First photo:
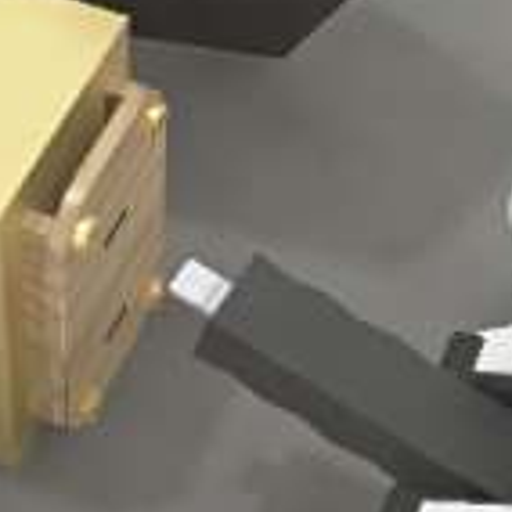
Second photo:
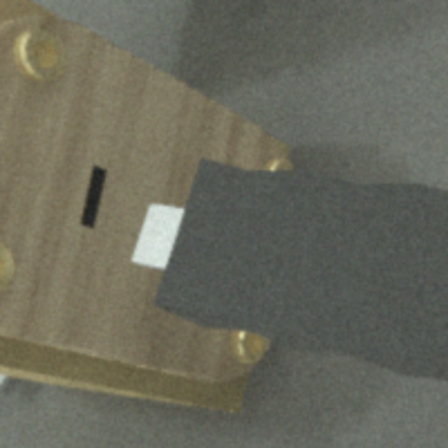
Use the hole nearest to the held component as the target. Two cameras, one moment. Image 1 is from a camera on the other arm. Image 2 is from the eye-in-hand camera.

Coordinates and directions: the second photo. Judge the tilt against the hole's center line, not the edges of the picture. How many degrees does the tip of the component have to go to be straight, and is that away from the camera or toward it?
10°, away from the camera

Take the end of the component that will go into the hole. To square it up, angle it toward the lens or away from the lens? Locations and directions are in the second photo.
Away from the lens

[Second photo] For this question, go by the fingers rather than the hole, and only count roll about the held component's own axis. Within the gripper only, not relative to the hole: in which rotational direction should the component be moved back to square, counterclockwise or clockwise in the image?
Counterclockwise

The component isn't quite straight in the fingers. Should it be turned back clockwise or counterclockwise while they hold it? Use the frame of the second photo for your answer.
It should be turned back counterclockwise, 14 degrees.

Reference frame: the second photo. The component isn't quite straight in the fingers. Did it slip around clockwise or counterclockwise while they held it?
It slipped around clockwise, 14 degrees.

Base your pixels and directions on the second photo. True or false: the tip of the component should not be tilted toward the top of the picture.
True

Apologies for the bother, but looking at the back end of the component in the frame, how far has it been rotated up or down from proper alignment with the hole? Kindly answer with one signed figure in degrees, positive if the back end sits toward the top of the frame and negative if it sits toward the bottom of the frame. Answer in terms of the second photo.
-10°

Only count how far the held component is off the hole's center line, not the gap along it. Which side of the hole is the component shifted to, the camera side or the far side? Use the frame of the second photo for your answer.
The camera side, 3 mm.

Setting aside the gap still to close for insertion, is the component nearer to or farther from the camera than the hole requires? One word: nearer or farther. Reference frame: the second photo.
nearer

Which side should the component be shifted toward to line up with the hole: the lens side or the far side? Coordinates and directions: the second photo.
the far side

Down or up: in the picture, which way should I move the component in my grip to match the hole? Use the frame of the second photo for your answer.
up

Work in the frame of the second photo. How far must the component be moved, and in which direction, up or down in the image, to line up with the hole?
4 mm up

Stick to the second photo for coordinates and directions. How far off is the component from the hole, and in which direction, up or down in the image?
4 mm down
